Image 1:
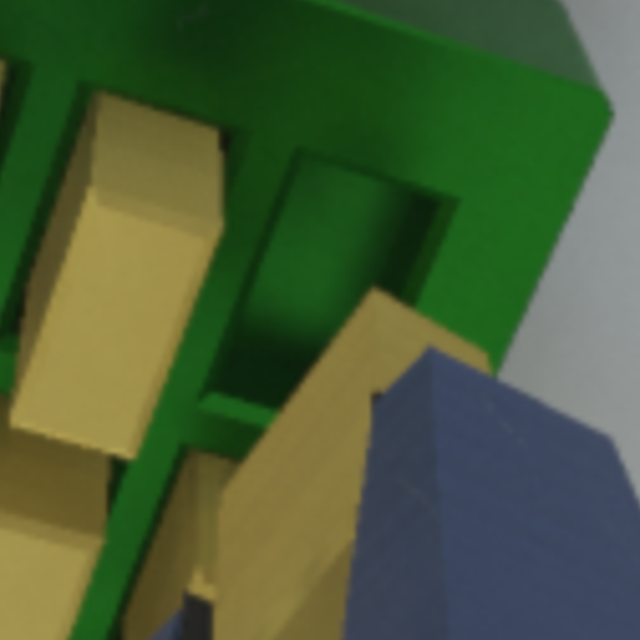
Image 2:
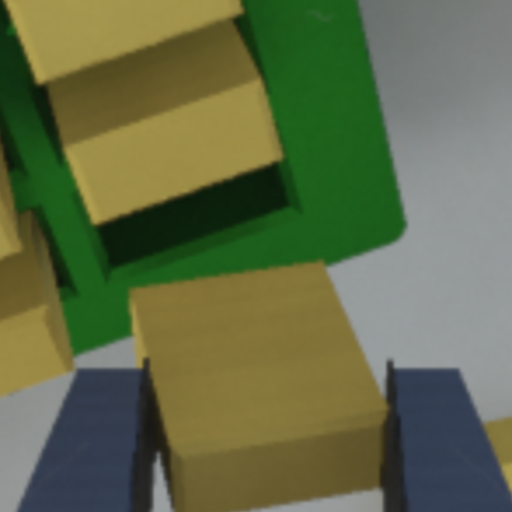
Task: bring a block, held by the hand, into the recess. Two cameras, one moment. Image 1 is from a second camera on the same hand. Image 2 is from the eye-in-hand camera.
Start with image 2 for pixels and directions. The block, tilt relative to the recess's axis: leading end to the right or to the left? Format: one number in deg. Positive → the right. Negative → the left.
1
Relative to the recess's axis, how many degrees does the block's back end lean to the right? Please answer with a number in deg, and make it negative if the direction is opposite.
-1
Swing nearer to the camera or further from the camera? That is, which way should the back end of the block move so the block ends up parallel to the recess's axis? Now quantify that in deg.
2° further
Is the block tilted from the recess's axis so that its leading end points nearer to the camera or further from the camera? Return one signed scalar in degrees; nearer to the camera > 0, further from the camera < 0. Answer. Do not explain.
-2
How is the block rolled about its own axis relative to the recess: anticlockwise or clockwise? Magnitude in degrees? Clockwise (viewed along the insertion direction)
13° clockwise
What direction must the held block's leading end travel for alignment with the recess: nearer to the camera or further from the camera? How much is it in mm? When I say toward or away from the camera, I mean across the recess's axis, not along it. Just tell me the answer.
1.0 mm nearer
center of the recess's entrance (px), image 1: (325, 304)
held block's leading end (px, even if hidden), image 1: (351, 419)
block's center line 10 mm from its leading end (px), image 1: (354, 489)
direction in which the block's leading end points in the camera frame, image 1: [-0.02, -0.47, 0.88]
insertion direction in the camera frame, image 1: [-0.06, -0.47, 0.88]
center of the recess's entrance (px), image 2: (190, 205)
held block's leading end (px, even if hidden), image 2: (226, 308)
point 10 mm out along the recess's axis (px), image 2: (209, 255)
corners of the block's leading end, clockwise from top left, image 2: (137, 290), (312, 264), (312, 325), (142, 351)
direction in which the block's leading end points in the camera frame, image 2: [-0.21, -0.57, 0.79]
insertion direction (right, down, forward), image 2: [-0.24, -0.59, 0.77]
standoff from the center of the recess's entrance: 18.2 mm
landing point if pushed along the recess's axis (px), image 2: (191, 212)
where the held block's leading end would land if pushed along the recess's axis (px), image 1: (336, 310)
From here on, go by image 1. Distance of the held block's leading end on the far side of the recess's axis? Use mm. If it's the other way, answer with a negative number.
0.6
